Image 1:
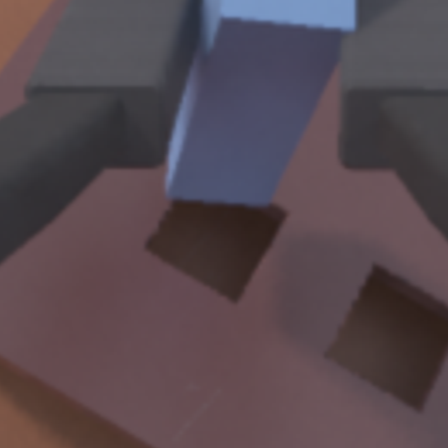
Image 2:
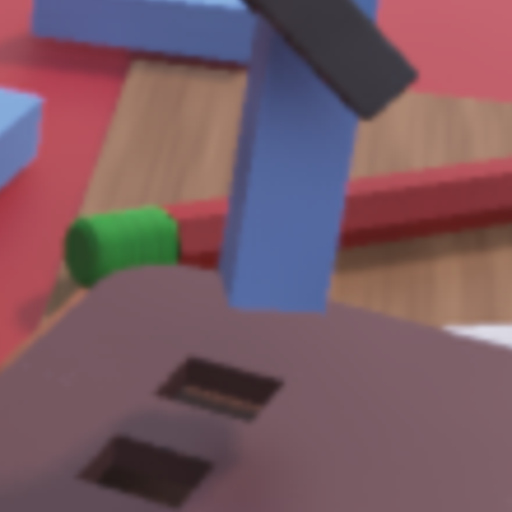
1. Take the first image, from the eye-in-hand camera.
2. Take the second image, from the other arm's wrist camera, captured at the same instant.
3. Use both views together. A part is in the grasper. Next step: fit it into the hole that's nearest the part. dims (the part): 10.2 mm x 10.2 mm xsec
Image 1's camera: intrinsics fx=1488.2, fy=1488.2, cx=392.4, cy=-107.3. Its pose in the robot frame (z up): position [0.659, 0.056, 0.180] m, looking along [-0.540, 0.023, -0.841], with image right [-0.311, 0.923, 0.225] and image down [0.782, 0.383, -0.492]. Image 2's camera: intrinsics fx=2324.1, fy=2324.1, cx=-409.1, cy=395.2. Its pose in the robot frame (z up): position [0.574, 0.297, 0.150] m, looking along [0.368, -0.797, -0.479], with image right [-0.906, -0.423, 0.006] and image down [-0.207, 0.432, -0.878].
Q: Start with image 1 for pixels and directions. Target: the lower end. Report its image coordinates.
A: [220, 153]
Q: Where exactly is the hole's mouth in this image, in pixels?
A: [217, 230]
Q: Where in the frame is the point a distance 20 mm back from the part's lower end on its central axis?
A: [249, 76]
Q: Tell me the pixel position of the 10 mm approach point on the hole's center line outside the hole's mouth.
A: [230, 200]
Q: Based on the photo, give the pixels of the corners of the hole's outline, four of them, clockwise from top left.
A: [199, 160], [289, 212], [237, 303], [143, 248]
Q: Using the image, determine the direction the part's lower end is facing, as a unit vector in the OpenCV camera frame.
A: [-0.22, 0.49, 0.84]
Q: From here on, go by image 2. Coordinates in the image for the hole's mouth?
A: [218, 387]
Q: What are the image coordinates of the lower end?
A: [270, 290]
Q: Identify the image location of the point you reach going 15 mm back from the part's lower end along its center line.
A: [290, 165]
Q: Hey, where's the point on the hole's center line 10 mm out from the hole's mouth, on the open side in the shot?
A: [231, 308]
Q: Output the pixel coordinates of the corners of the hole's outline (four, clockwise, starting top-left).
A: [188, 355], [284, 381], [250, 421], [152, 394]
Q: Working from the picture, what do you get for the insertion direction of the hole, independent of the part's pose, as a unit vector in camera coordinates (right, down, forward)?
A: [-0.01, 0.88, 0.48]
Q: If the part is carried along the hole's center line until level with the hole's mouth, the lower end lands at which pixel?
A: [255, 383]
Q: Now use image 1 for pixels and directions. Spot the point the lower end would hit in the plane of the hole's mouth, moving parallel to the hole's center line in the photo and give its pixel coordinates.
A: [206, 190]
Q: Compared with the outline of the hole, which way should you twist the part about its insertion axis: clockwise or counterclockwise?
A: Twist it clockwise.
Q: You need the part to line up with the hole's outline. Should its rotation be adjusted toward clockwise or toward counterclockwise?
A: It should be adjusted toward clockwise.
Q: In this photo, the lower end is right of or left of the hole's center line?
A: Left
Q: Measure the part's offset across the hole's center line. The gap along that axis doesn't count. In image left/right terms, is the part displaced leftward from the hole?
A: Yes
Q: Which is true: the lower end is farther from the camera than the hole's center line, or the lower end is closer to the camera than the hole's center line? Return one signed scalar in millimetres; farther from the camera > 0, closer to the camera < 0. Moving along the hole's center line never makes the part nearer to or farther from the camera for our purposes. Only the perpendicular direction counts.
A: 4
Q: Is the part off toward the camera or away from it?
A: away
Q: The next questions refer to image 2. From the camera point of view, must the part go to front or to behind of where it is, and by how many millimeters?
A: To front, 2 mm
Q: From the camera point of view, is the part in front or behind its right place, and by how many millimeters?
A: Behind, 2 mm
